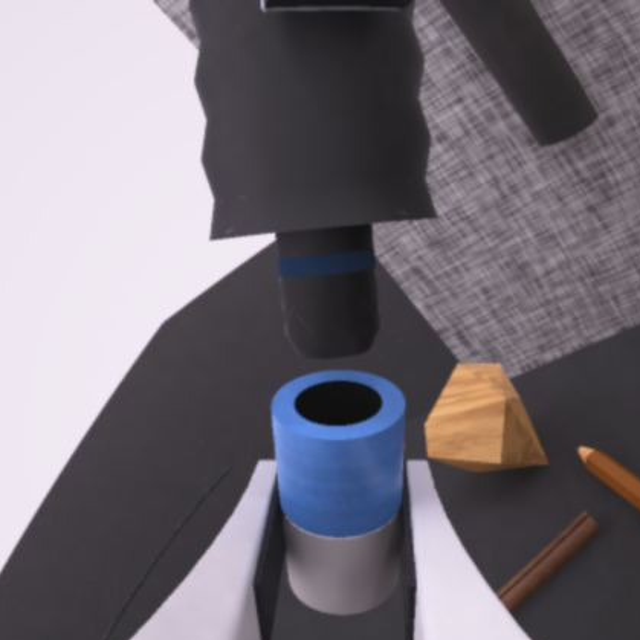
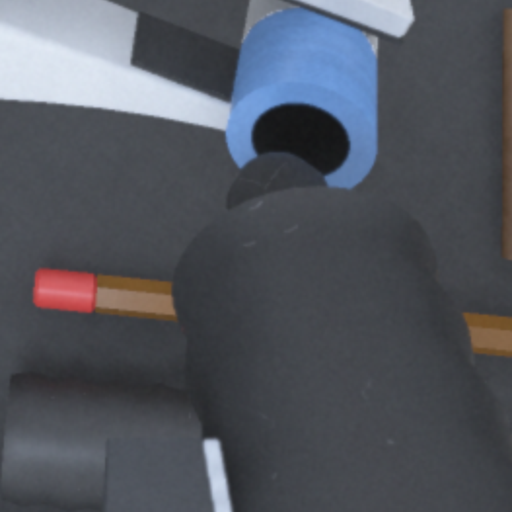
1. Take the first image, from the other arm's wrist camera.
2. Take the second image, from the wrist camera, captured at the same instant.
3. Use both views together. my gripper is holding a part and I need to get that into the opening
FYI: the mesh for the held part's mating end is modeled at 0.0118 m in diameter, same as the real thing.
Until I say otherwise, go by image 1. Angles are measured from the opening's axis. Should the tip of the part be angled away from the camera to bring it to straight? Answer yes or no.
yes

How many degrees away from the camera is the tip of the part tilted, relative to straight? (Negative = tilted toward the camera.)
-15.9°

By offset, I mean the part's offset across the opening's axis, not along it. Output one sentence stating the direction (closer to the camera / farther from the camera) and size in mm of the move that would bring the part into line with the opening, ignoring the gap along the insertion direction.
Move it 3 mm farther from the camera.

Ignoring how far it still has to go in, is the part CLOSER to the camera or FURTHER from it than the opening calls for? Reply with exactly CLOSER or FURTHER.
CLOSER

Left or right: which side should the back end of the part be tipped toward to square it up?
Right

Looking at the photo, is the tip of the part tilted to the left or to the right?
To the right.
